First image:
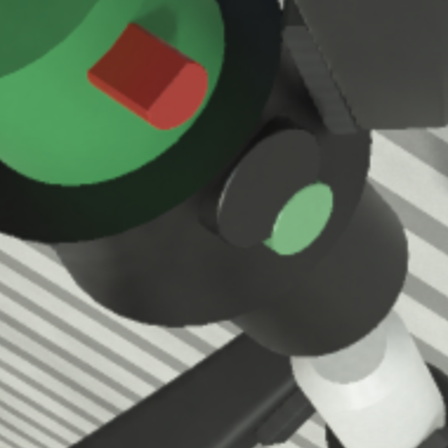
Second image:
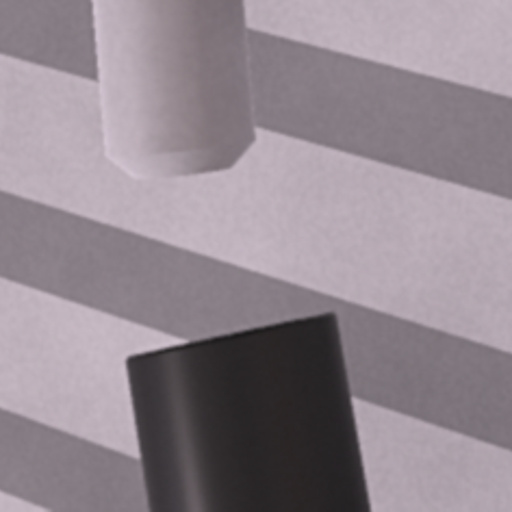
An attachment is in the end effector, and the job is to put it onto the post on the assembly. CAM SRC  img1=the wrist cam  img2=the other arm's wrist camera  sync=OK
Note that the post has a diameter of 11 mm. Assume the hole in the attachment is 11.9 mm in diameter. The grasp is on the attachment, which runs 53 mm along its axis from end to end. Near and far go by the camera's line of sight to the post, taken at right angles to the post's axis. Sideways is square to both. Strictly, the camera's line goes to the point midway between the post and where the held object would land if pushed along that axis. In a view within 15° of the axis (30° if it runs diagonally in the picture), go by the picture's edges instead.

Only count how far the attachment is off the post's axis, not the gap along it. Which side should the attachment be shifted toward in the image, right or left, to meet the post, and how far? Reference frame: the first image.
Left, 1.4 mm
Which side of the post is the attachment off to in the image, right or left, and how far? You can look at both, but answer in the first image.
Right, 1.4 mm
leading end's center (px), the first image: x=320, y=269
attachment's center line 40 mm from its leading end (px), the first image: x=93, y=58
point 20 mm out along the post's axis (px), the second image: x=206, y=436
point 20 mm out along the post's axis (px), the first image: x=300, y=270
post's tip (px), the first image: x=347, y=346
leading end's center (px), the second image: x=232, y=333
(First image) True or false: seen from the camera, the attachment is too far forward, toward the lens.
False
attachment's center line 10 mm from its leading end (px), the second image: x=254, y=464
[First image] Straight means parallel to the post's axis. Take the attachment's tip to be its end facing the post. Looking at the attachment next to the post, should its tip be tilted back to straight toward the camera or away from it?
Its tip should be tilted back away from the camera.
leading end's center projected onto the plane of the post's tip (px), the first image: x=348, y=317
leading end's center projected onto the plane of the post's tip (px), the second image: x=218, y=167
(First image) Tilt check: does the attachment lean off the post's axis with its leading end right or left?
right
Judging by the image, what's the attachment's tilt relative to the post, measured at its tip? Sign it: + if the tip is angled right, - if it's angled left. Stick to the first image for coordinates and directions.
8.1°
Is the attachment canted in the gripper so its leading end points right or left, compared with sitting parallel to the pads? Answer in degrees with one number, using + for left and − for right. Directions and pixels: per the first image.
-9.8
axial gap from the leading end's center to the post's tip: 12.8 mm
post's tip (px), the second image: x=183, y=172
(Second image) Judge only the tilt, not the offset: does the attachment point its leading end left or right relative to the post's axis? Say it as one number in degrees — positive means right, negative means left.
-4.4
